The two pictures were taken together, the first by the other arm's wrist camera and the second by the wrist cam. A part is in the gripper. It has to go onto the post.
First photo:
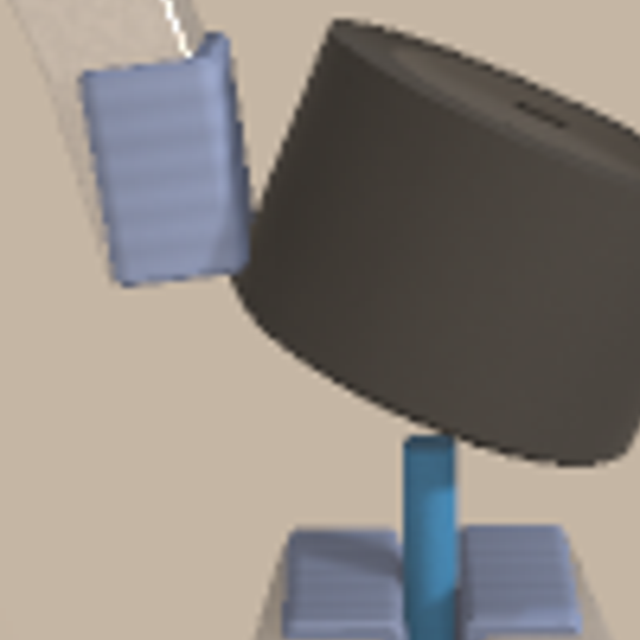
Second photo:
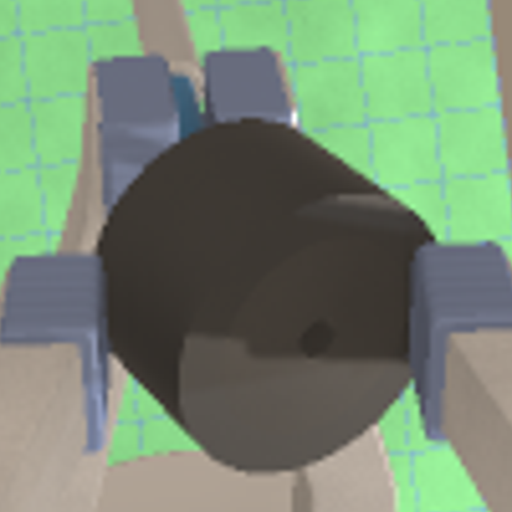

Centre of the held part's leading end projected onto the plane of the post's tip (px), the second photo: (210, 222)
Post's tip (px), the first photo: (429, 442)
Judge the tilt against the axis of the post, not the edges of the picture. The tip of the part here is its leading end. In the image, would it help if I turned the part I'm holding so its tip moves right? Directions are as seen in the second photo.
Yes
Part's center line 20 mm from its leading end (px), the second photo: (313, 335)
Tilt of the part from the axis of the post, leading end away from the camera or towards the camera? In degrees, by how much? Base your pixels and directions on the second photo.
Towards, 5.1°
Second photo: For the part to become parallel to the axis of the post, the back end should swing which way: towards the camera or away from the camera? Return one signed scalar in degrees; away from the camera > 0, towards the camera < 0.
-5.1
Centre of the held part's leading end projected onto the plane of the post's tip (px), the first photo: (430, 447)
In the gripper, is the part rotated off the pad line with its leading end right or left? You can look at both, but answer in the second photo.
Left
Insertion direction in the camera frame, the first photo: [0.01, 0.92, 0.39]
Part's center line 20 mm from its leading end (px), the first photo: (536, 125)
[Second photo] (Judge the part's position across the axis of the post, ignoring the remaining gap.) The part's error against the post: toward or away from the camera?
Away
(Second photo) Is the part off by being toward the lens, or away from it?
Away from the lens, 1.1 mm.
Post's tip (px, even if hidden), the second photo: (209, 214)
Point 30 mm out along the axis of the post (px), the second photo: (245, 357)
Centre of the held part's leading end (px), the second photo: (217, 252)
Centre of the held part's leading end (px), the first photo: (430, 363)
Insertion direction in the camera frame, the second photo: [-0.15, -0.54, 0.83]
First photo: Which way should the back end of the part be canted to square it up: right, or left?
It should be canted left.
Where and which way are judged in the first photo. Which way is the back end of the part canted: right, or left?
It's canted right.
